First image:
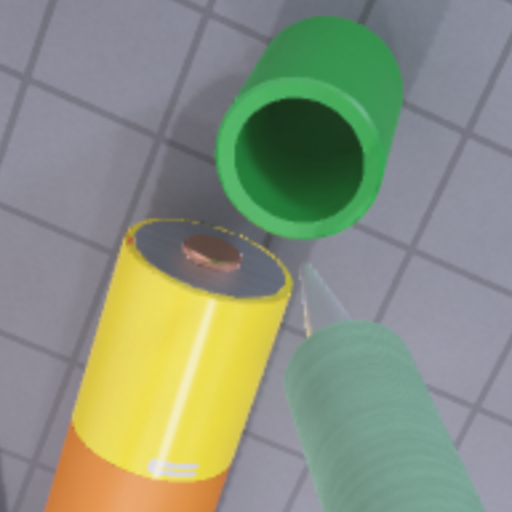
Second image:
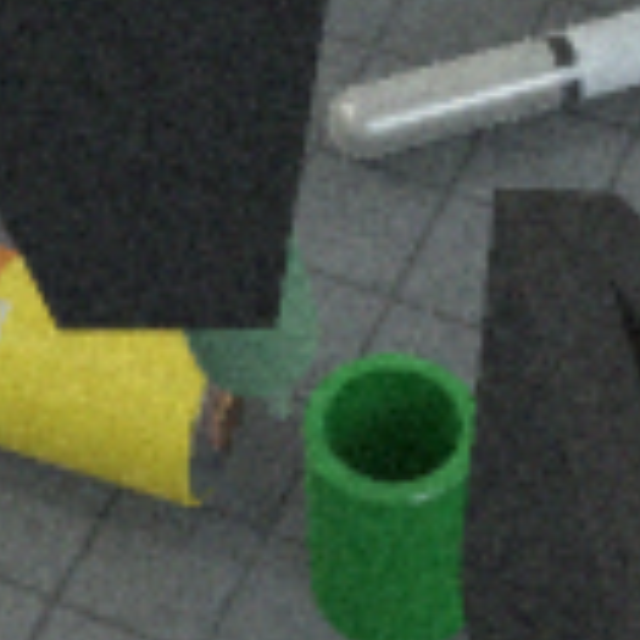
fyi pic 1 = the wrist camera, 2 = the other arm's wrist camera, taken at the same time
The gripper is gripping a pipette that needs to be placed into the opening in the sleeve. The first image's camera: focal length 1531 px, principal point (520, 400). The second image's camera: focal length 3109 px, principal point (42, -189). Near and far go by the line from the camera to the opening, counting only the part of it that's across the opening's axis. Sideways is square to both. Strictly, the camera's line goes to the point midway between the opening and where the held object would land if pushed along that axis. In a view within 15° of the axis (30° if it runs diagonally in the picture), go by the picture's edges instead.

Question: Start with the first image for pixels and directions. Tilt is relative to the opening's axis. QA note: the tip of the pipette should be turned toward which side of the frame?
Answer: Right
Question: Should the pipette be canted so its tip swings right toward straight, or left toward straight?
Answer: Right
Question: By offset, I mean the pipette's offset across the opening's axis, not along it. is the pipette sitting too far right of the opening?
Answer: yes
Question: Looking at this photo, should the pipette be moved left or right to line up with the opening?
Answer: It should be moved left.
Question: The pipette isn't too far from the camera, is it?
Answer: Yes, it is.
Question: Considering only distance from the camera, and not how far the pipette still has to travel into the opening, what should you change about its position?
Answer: Move it closer to the camera
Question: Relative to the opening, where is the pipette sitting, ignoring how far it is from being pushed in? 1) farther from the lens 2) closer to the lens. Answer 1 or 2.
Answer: 1
